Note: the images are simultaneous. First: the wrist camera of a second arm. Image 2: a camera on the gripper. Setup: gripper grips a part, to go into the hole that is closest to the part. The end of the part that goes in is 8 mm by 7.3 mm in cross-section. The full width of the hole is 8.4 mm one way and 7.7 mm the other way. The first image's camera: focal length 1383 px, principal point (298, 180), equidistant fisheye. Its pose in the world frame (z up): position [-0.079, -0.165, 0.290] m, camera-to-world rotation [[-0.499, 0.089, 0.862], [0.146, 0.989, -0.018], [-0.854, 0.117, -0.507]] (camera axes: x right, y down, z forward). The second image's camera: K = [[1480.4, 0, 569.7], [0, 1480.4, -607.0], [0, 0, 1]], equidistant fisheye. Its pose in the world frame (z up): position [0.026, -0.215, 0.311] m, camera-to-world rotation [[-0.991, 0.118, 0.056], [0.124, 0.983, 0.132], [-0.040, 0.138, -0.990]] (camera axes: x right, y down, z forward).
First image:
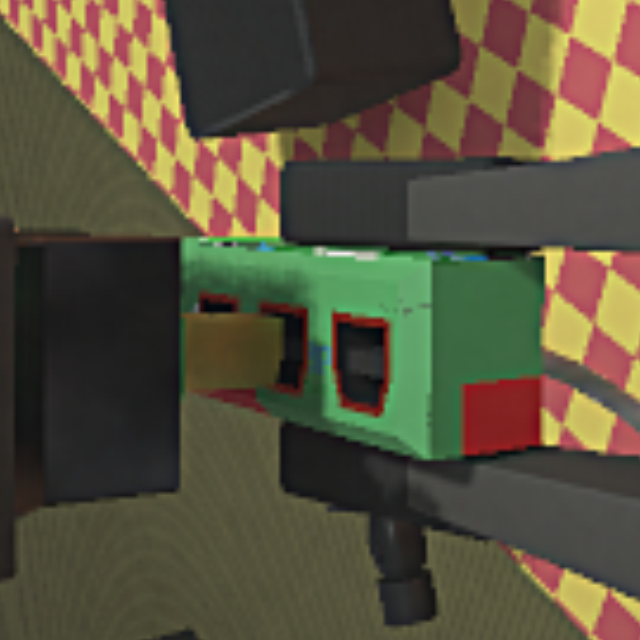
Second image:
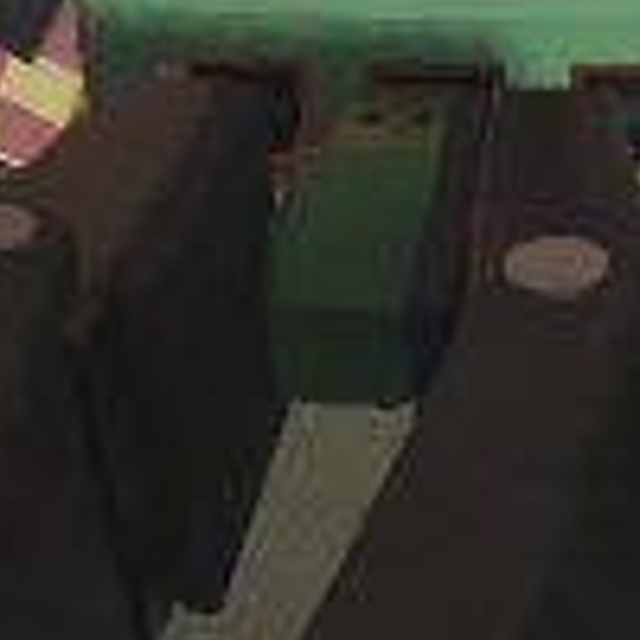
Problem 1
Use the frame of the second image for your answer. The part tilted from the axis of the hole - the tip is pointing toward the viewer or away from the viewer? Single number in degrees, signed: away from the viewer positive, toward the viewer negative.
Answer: 1.3
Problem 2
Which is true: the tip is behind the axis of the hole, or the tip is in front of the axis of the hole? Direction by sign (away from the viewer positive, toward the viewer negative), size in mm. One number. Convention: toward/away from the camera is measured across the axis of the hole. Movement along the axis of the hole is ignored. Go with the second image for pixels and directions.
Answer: 0.7
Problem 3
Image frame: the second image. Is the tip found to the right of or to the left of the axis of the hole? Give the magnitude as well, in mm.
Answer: Left, 1.8 mm
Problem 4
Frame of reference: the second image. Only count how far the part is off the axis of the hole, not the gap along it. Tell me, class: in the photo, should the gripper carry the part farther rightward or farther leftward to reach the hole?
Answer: It should carry it farther rightward.
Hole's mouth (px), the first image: (283, 348)
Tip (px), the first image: (264, 349)
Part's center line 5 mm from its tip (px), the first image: (222, 350)
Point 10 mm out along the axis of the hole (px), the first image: (198, 354)
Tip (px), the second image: (411, 127)
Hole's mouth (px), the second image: (439, 118)
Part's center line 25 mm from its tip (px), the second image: (354, 317)
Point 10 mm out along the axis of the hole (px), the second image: (422, 186)
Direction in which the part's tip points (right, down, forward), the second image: [0.04, 0.00, 1.00]
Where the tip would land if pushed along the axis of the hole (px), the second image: (413, 119)
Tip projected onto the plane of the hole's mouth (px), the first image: (274, 348)
